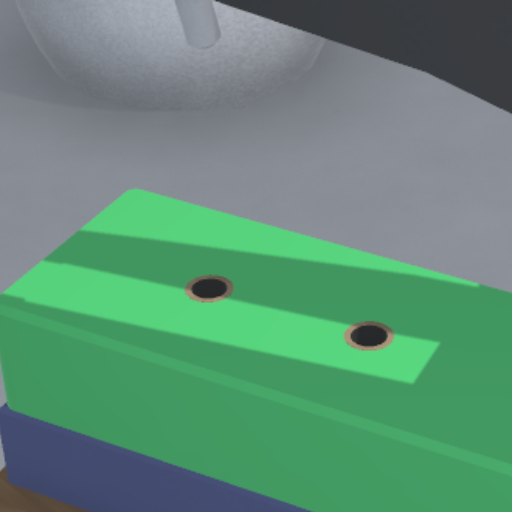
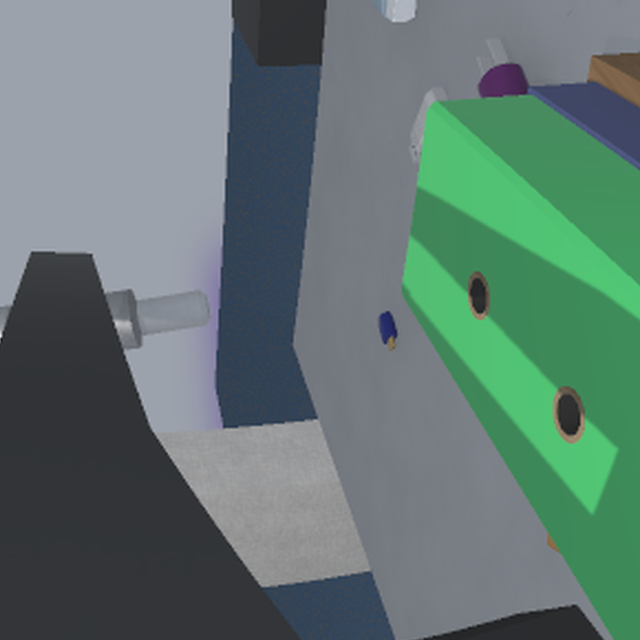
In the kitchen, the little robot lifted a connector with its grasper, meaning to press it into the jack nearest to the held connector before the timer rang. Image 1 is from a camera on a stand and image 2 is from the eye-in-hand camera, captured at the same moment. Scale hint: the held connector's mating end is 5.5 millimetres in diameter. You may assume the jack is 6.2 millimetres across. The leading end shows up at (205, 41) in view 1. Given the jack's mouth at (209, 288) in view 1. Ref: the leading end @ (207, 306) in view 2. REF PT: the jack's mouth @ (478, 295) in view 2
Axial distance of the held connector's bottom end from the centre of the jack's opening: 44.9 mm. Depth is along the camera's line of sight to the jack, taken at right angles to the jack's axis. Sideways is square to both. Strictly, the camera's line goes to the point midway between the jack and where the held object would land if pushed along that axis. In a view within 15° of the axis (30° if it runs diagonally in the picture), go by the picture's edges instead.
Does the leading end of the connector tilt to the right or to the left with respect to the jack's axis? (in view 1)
right

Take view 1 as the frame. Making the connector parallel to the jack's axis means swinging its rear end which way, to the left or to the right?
right

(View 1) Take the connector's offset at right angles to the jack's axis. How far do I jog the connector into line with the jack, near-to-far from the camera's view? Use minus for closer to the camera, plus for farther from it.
-3.0 mm

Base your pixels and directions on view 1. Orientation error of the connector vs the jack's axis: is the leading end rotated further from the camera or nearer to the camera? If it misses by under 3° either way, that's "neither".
further

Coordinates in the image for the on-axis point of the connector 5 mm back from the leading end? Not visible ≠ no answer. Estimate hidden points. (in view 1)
(197, 15)

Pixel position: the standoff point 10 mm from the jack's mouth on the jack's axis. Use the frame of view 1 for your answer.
(205, 239)

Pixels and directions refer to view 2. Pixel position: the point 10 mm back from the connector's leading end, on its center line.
(142, 317)

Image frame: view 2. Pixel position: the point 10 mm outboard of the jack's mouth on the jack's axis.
(423, 304)

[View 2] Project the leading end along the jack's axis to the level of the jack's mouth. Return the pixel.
(483, 277)

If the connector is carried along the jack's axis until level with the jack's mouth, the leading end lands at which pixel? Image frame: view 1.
(221, 278)

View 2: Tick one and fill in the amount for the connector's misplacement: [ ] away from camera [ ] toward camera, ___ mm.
Toward camera, 2.4 mm

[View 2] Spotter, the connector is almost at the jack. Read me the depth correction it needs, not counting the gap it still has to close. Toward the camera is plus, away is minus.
-2.4 mm
